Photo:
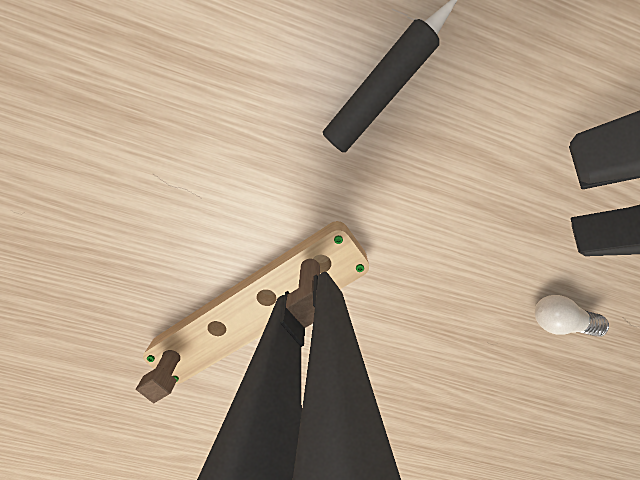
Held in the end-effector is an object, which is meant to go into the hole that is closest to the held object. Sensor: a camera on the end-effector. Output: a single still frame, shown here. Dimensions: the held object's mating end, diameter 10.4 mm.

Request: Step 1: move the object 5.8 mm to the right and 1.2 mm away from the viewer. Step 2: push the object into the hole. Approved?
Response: Yes. It's already straight, so go ahead.
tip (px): x=310, y=267
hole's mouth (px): x=321, y=263
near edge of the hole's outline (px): x=321, y=254
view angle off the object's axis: 29 degrees
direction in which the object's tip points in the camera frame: [0.00, -0.42, 0.91]
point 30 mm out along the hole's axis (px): x=321, y=294
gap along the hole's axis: 6.0 mm
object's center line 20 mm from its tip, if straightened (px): x=309, y=287
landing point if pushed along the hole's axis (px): x=310, y=261
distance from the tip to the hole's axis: 6.0 mm
